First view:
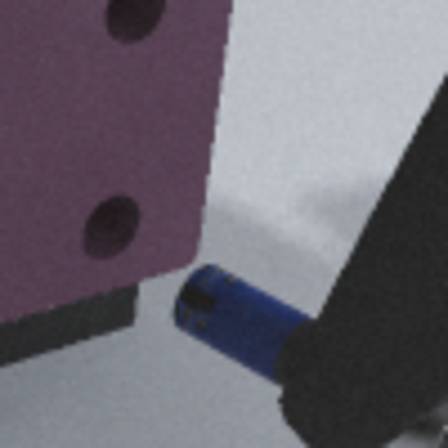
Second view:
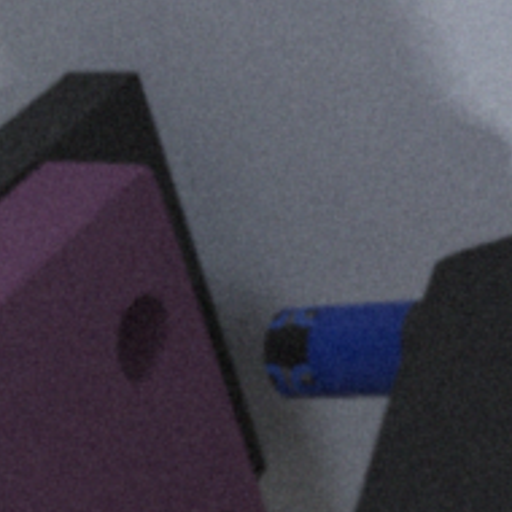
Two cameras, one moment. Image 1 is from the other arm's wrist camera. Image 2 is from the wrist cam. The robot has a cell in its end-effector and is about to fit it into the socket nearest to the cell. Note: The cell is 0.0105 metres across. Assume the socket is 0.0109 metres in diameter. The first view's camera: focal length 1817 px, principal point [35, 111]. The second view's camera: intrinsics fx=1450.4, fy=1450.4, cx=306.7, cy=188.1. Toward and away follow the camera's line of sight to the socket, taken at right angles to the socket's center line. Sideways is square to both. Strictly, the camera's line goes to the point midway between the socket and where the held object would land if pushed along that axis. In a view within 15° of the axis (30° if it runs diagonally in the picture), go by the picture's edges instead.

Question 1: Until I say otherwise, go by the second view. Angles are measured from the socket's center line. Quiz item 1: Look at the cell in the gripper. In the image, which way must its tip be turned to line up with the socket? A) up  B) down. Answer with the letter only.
A

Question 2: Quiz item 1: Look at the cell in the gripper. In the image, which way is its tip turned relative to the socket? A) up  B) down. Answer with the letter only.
B

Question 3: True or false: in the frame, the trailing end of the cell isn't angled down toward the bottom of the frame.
True

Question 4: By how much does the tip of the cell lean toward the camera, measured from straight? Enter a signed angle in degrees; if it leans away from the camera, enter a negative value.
-6.3°

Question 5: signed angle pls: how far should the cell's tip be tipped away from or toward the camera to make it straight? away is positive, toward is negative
-6.3°

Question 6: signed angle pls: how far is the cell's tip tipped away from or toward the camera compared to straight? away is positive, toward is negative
+6.3°
